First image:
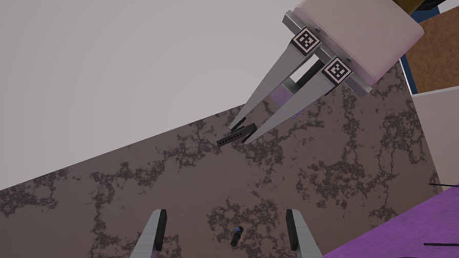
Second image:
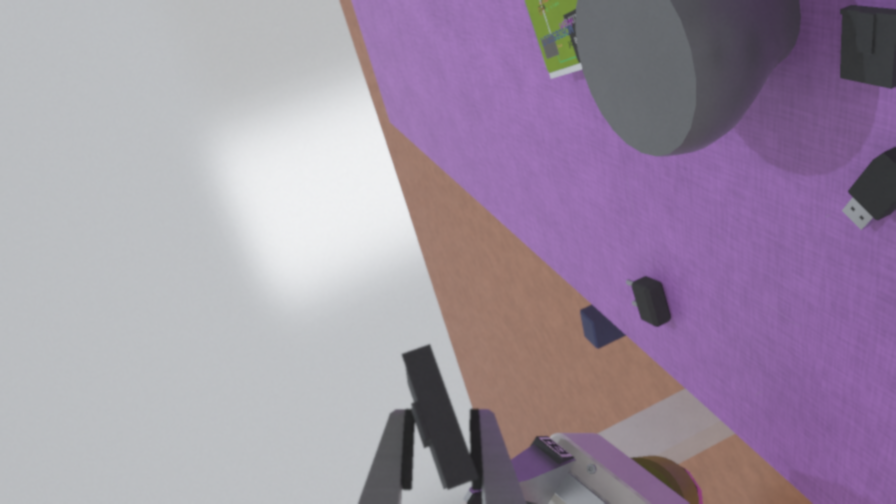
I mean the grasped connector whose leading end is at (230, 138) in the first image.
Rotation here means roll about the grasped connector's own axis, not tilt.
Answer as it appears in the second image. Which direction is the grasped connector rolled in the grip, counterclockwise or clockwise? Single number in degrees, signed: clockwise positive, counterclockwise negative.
-20
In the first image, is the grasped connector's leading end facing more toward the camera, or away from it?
Toward
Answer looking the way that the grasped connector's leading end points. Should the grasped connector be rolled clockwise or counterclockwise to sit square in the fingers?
Clockwise
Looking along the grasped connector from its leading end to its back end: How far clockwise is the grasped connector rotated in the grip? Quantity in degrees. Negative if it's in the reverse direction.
20
